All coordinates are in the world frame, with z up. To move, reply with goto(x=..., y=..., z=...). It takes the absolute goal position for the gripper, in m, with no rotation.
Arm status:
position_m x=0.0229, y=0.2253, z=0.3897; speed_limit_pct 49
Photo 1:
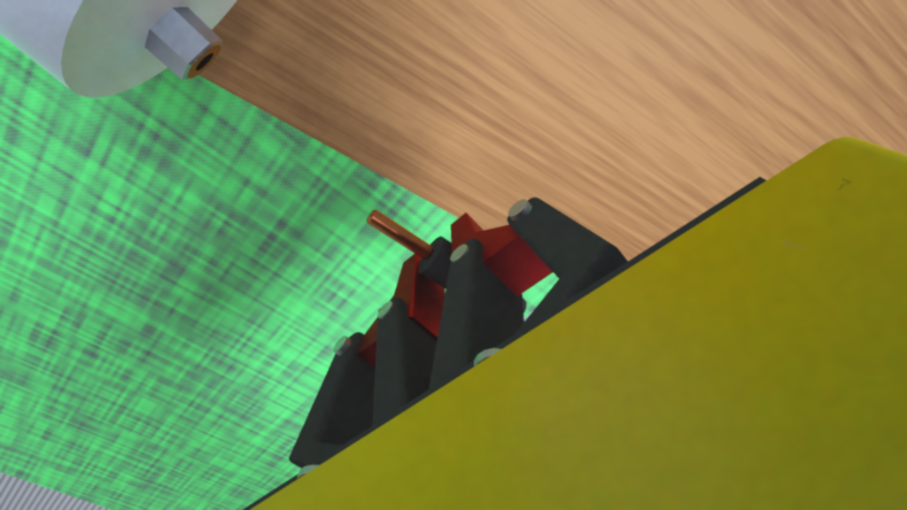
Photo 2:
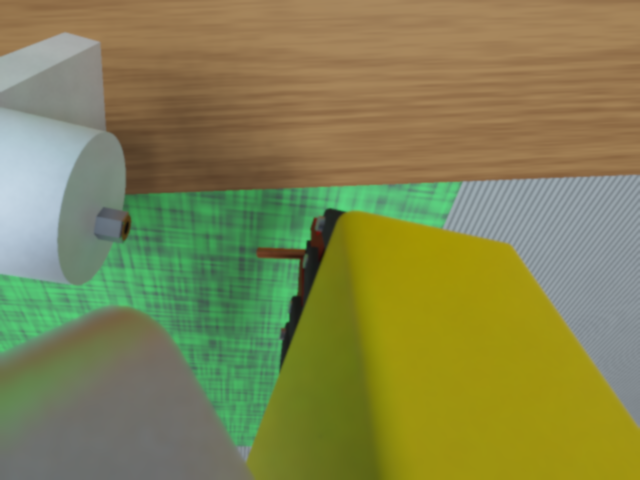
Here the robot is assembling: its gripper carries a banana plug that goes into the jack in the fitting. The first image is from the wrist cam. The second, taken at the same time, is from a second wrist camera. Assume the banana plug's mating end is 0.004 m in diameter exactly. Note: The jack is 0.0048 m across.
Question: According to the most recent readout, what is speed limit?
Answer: 49%
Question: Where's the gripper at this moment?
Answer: x=0.0229, y=0.2253, z=0.3897
